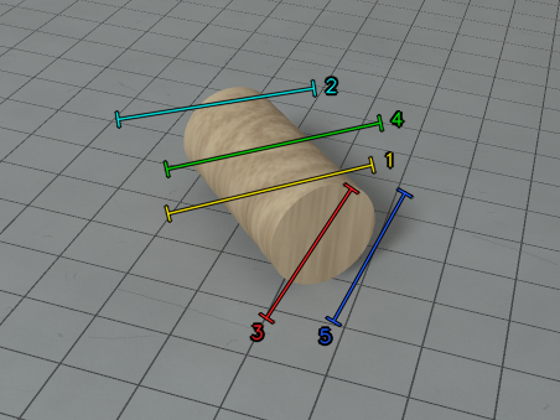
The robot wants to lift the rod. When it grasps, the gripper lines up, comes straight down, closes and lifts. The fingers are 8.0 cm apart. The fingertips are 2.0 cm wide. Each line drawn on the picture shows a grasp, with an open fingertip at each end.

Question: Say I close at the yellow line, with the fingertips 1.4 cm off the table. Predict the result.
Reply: It's held firmly, and lifts cleanly.
